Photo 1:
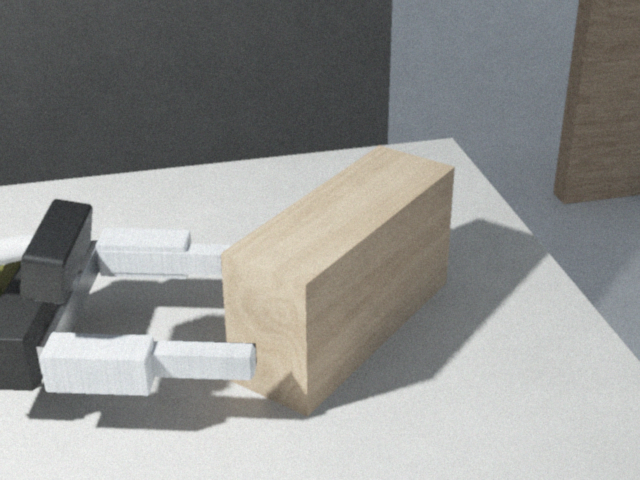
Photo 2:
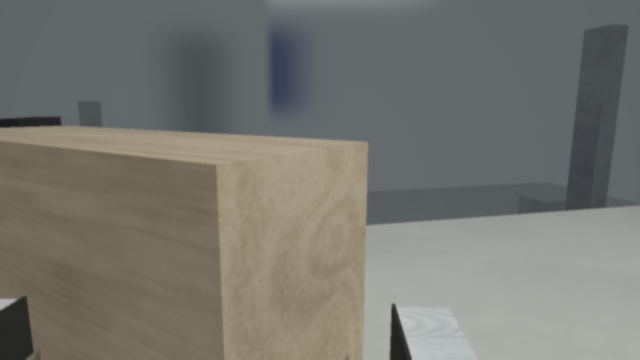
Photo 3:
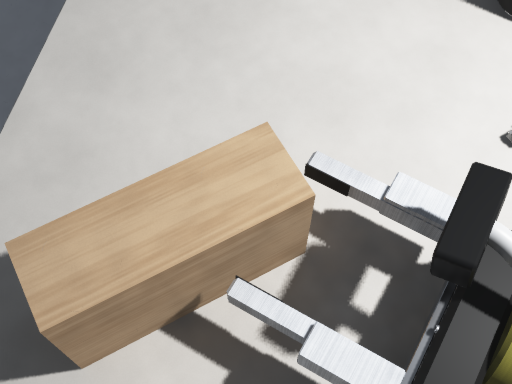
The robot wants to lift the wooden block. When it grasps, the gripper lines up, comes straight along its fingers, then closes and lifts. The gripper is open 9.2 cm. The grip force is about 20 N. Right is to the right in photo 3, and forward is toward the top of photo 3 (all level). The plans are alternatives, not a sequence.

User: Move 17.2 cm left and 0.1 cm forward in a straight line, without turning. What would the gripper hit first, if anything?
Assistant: The wooden block

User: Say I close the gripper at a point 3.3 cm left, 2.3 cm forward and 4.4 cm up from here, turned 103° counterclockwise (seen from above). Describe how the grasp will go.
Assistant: A finger hits the wooden block on the way in.

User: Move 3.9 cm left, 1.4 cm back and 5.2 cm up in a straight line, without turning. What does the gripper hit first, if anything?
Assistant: The wooden block
